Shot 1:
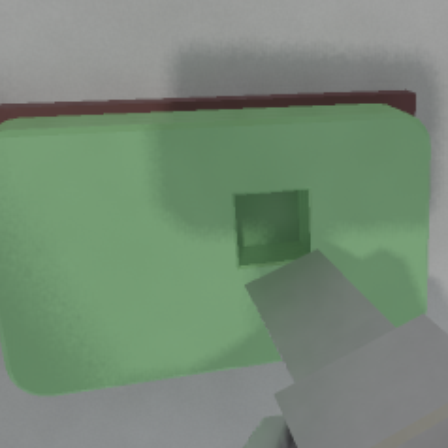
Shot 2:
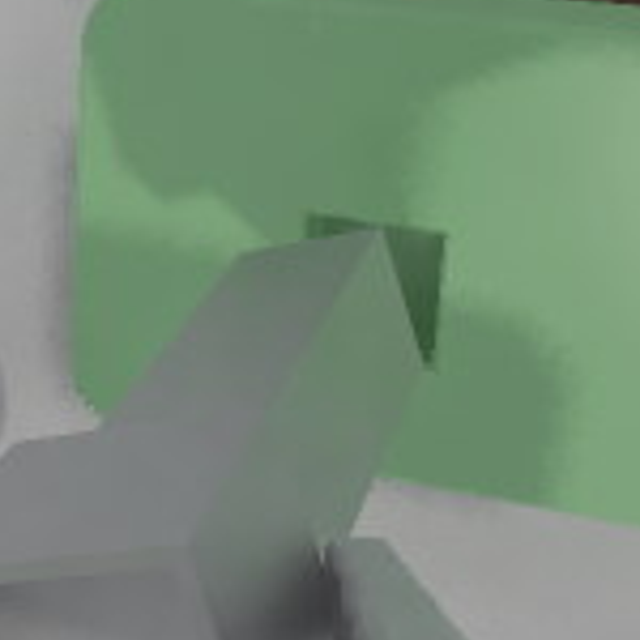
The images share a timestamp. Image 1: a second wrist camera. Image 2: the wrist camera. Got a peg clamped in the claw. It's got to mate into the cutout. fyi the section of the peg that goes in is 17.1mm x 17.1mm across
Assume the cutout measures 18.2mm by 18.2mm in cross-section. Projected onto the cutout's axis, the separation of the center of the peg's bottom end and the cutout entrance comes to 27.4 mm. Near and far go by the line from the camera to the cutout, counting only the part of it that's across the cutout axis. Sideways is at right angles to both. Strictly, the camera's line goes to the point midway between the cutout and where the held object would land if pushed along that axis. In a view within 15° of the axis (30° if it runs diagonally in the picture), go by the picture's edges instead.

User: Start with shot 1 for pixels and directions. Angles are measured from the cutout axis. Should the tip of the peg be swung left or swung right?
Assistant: It should be swung right.

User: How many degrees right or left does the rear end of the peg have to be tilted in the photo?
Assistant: 3.3° left.

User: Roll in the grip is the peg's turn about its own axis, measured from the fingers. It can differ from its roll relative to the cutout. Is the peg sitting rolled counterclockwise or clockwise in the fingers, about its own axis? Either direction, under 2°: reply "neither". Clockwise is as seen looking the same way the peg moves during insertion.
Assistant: Counterclockwise

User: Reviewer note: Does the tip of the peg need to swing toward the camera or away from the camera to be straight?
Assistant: The tip needs to swing 1.9° toward the camera.

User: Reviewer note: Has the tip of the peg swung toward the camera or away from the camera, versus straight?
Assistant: The tip has swung 1.9° away from the camera.

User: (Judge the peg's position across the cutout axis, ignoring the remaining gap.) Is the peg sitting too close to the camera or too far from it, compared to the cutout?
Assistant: Too far

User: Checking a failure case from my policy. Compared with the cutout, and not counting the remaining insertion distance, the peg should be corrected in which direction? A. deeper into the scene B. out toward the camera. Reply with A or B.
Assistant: B

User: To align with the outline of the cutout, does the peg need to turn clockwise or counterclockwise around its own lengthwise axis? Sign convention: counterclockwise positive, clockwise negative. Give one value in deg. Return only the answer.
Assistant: -20.5

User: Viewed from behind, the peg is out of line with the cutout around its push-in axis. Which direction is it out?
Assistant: Counterclockwise
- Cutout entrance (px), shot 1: [274, 228]
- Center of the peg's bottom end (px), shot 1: [297, 300]
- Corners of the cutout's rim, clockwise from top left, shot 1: [234, 196], [309, 190], [311, 259], [239, 267]
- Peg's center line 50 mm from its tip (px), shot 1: [375, 410]
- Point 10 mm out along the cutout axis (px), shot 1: [281, 241]
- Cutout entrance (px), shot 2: [368, 290]
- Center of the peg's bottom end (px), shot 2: [331, 308]
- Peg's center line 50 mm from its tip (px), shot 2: [189, 540]
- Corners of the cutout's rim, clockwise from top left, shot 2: [305, 215], [444, 235], [432, 366], [295, 343]
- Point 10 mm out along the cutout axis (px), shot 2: [354, 318]
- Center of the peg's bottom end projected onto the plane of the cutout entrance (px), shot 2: [372, 235]
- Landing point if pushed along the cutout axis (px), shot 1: [275, 258]
